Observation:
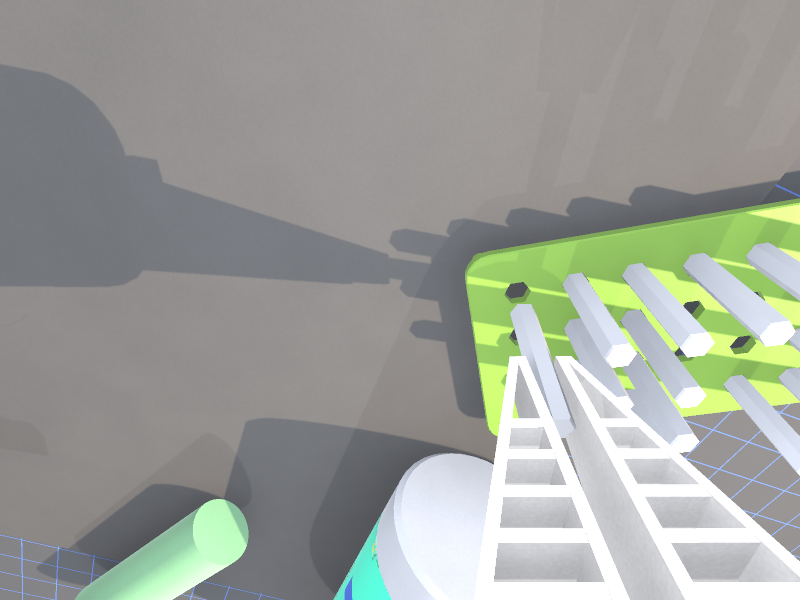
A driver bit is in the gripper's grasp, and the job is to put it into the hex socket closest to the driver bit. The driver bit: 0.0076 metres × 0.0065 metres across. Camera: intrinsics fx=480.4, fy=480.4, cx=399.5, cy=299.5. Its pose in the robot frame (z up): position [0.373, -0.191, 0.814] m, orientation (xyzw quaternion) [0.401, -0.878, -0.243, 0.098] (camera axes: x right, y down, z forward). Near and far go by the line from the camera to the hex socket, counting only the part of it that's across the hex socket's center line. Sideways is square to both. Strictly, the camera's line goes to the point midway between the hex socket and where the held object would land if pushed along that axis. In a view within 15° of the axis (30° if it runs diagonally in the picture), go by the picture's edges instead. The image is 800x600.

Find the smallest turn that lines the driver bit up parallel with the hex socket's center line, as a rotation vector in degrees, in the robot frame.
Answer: [2, 1, 0]
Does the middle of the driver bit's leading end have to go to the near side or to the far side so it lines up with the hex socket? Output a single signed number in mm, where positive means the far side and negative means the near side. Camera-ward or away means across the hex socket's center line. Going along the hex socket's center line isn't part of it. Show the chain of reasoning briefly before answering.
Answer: Leading end at (522, 312), hex socket at (517, 292)
Gap along the axis ≈ 6.2 mm
Pushed straight in, it lands at (518, 301)
Its miss has a component of 8.7 px to the far side
Scale that way ≈ 2.8 px/mm
Offset = 8.7 / 2.8 = 3.1 mm
=> -3.1
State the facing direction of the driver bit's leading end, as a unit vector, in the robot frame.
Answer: [0.01, -0.04, -1.00]
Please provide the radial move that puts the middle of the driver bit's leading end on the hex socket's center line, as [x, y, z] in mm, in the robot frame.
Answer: [2.8, -1.5, 0.0]
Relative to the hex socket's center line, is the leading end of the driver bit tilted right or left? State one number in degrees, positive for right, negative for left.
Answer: 2
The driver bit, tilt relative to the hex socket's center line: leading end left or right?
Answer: right
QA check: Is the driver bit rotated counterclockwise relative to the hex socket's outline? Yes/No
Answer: No
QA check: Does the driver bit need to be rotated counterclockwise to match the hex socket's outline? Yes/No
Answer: Yes
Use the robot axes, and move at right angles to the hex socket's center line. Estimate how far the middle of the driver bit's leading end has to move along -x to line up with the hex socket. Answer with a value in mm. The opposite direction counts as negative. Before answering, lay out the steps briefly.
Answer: Move right ≈ 0.6 mm, along [-0.29, -0.96, 0.00]
Move to the far side ≈ -3.1 mm, along [-0.96, 0.29, 0.00]
x: 0.6 × -0.29 + -3.1 × -0.96 = 2.8 mm
=> -2.8
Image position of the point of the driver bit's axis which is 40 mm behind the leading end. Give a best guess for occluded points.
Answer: (553, 411)
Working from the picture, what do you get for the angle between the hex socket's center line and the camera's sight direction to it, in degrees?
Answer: 32°
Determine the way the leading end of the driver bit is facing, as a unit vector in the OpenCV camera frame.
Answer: [0.04, -0.53, 0.84]
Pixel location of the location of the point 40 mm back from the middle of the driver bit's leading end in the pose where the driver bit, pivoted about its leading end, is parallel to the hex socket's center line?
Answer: (558, 407)
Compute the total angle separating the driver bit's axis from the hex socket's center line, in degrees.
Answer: 2°
